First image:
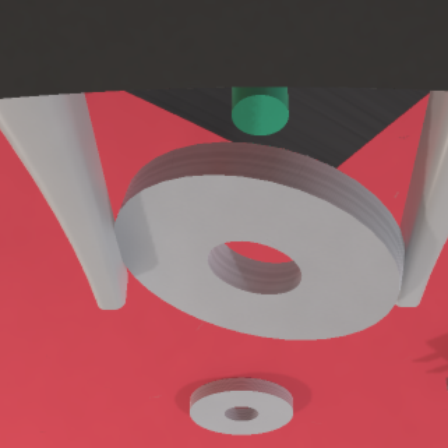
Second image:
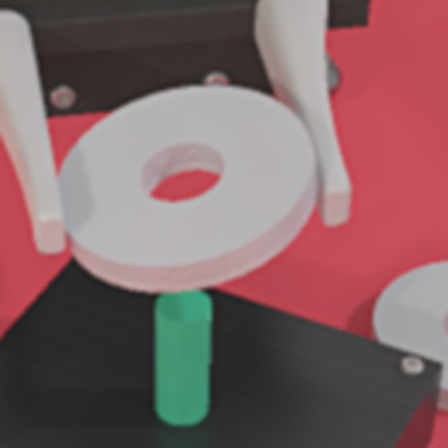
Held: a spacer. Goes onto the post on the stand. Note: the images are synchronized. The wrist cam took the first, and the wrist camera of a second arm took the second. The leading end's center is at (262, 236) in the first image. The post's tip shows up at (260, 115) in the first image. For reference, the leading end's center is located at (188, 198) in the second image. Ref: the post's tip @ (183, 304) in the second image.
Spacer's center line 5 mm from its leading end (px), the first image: (256, 260)
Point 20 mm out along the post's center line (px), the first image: (261, 193)
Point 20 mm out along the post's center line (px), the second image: (185, 225)
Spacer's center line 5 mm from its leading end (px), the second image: (183, 178)
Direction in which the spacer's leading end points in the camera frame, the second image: [0.23, 0.65, 0.72]
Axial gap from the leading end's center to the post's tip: 27.9 mm
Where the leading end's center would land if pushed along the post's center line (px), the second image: (186, 310)
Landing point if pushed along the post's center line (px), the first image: (261, 123)
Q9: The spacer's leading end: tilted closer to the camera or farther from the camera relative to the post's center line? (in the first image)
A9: Closer
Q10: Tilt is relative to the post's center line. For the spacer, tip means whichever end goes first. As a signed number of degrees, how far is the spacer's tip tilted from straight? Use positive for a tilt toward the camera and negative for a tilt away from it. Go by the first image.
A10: +4°
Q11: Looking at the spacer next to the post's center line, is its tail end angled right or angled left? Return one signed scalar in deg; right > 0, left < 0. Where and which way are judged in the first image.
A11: -12
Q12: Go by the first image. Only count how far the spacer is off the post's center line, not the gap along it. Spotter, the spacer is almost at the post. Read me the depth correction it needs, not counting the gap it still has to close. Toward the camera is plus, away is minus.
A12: +2.0 mm
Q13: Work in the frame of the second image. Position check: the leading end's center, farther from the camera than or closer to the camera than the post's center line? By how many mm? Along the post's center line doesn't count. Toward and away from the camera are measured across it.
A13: Closer, 2.0 mm
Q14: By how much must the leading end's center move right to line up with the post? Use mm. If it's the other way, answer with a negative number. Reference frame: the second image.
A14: -0.6
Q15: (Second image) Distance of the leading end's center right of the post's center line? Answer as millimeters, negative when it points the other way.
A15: +0.6
